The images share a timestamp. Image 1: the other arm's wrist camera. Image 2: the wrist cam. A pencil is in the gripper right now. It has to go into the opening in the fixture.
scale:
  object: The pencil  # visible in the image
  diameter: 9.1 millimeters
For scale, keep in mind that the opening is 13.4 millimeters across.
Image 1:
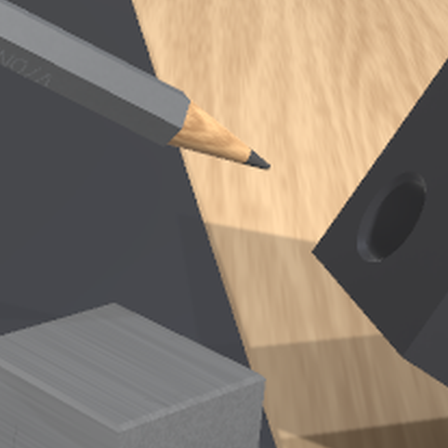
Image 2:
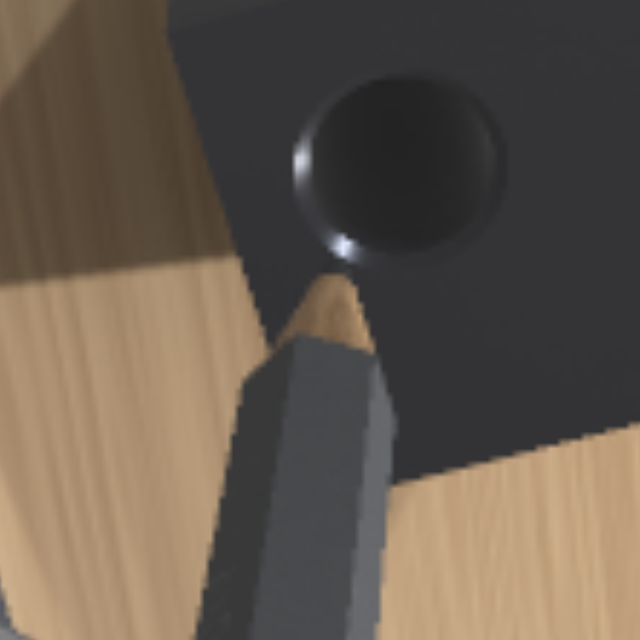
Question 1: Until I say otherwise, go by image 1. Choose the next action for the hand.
Tilt the pencil's tail end 6.0° up in the image, pivoting on its leading end. Shift the pencil 4.1 mm up in the image and 3.5 mm towards the camera. Then push it straight in.
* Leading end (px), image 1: (268, 167)
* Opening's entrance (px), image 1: (390, 216)
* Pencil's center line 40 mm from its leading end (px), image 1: (42, 52)
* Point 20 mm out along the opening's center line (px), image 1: (289, 148)
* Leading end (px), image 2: (337, 261)
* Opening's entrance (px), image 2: (400, 172)
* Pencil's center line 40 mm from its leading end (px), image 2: (288, 634)
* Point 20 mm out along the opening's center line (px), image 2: (417, 288)
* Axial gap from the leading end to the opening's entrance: 19.5 mm
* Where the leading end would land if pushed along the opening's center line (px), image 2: (329, 149)
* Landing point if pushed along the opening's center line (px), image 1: (366, 233)
